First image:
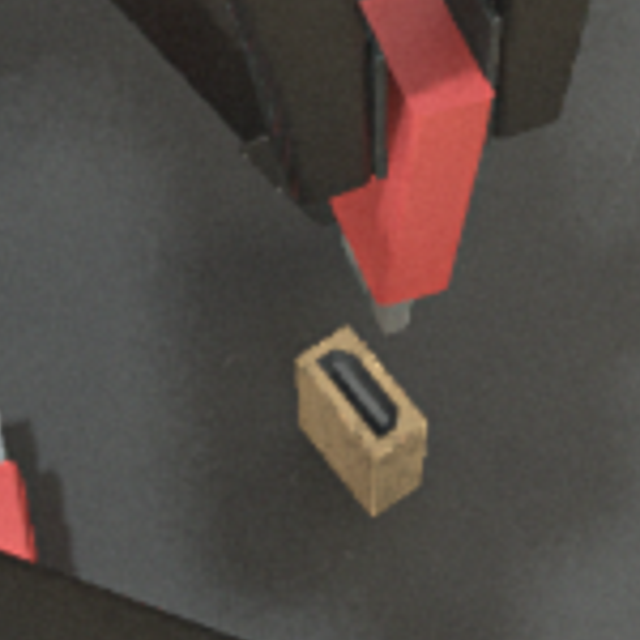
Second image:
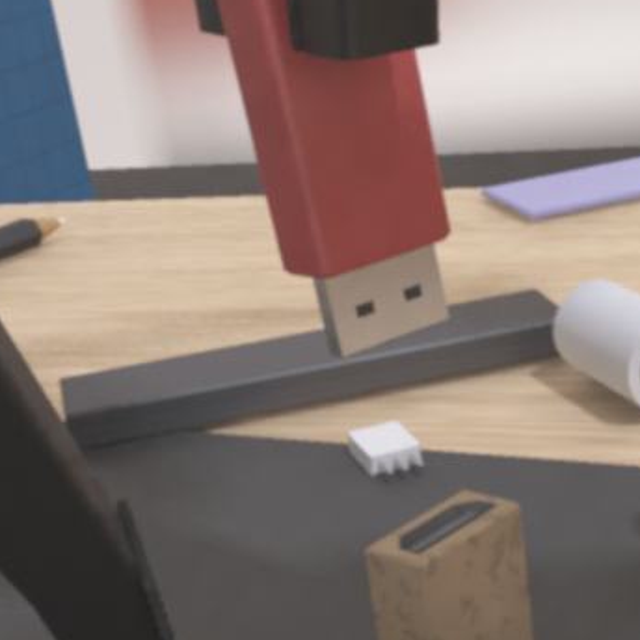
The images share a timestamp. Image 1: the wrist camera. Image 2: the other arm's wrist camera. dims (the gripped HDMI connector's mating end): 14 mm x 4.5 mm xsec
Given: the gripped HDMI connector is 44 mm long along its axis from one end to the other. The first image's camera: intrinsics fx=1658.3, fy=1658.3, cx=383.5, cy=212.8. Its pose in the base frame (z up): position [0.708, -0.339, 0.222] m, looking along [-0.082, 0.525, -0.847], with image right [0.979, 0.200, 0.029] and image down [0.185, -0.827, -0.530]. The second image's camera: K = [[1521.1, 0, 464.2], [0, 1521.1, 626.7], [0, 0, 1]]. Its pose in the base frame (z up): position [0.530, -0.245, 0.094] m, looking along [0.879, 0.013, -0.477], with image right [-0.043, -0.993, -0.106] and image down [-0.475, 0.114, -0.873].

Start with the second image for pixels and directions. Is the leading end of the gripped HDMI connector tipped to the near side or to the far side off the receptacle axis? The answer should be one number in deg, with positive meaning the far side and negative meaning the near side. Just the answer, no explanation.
-4

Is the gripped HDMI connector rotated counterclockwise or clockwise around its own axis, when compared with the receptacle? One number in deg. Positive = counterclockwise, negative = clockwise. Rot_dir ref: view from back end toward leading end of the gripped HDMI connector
-15

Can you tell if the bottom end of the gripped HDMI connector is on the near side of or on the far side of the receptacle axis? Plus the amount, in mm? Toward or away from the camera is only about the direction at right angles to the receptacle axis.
far side, 1.3 mm

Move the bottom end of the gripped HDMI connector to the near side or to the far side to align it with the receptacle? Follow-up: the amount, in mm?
near side, 1.3 mm

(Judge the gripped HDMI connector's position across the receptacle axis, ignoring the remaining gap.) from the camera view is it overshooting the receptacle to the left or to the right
to the left

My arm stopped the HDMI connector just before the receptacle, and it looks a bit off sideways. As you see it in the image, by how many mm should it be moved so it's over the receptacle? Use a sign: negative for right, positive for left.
-3.6 mm

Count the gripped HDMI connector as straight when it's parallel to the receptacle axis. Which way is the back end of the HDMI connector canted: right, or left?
It's canted left.

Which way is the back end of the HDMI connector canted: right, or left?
It's canted left.
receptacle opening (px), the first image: (361, 389)
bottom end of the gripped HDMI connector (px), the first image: (379, 285)
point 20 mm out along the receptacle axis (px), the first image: (364, 319)
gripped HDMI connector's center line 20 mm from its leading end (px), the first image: (398, 189)
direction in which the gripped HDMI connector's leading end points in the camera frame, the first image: [-0.11, 0.59, 0.80]
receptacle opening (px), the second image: (443, 524)
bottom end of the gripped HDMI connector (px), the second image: (386, 337)
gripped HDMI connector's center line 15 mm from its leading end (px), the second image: (356, 199)
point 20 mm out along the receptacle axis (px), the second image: (422, 359)
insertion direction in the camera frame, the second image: [0.11, 0.87, 0.48]
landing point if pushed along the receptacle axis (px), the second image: (412, 524)
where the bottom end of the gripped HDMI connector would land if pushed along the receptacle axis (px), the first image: (375, 367)

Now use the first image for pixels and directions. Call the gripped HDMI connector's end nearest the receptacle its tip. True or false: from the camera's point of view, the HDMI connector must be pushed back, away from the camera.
False
